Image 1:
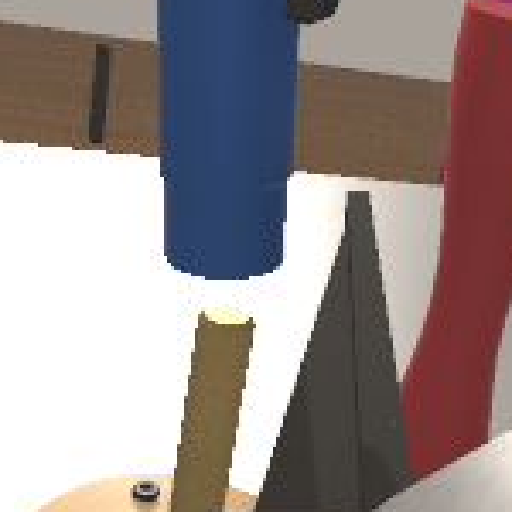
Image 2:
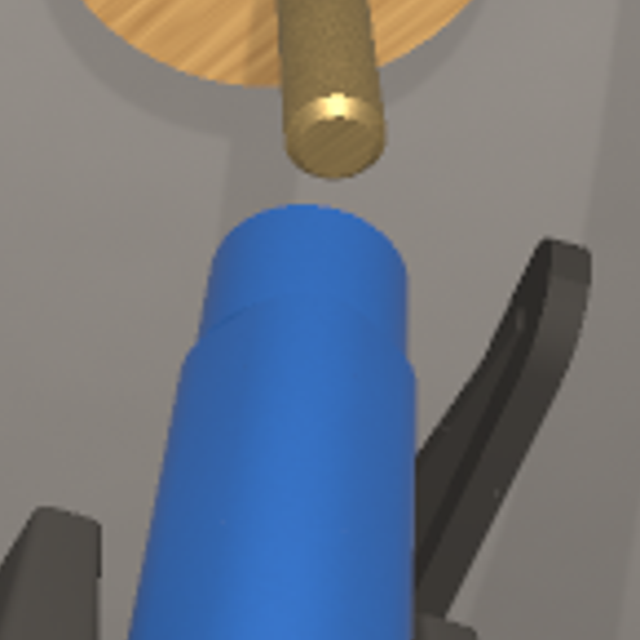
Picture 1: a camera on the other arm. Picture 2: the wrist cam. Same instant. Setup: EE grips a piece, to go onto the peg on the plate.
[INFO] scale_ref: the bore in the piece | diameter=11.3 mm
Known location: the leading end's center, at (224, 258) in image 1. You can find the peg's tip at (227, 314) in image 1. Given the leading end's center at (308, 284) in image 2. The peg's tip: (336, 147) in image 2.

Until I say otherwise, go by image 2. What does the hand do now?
Swing the piece's tail end 6° right and 4° away from the camera, pivoting on its leading end. Shift the piece 4 mm right and 6 mm toward the camera. Then guide it straight on.
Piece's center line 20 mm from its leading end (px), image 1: (227, 140)
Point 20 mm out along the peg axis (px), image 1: (244, 209)
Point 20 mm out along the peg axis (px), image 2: (348, 278)
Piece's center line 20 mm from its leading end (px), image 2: (292, 426)
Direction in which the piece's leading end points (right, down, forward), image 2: [0.13, -0.60, 0.79]
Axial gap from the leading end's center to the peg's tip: 13 mm
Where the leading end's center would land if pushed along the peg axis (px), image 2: (302, 198)
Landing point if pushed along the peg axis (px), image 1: (213, 330)
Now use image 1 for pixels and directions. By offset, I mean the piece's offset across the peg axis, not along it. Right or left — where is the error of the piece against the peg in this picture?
Left
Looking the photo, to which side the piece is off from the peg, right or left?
Left
